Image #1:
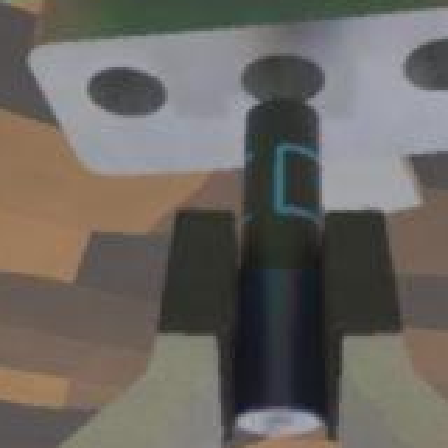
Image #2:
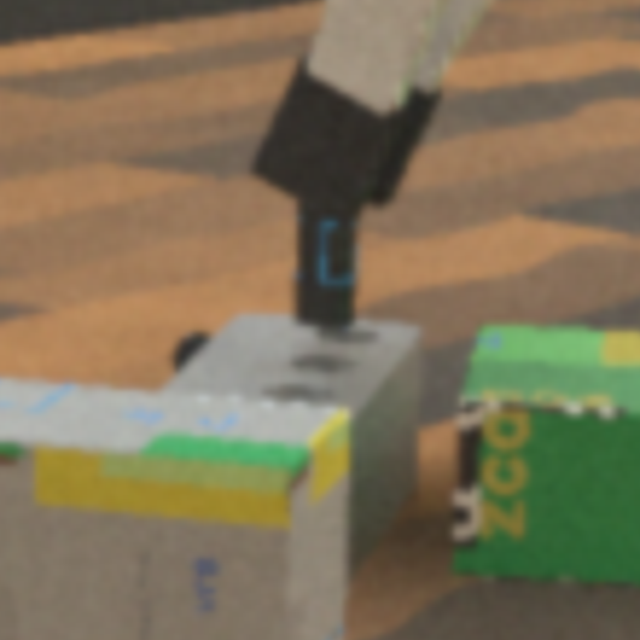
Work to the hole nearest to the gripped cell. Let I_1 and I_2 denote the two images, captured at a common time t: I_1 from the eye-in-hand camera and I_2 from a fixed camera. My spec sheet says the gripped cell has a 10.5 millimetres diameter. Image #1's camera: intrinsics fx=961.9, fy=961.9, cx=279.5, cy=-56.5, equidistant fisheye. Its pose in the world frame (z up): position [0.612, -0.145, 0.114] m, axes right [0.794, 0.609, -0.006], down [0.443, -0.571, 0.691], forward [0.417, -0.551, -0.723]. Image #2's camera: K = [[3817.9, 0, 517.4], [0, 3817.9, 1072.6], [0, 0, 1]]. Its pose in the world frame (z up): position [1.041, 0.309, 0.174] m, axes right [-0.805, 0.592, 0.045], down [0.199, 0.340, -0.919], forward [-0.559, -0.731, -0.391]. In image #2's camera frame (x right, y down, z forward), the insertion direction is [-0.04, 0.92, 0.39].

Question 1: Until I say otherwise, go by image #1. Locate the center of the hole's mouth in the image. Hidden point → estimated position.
(282, 80)
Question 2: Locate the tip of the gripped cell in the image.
(282, 118)
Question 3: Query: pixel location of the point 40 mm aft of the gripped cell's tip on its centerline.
(279, 391)
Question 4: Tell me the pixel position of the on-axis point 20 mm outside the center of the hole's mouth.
(282, 199)
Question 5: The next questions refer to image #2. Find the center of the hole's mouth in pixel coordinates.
(322, 363)
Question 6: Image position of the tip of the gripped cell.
(324, 323)
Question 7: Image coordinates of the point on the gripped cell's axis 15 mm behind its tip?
(327, 235)
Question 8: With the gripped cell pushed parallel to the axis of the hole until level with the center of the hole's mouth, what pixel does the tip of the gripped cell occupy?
(323, 363)
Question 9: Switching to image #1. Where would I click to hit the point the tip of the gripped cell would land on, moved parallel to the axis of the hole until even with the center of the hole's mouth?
(282, 80)
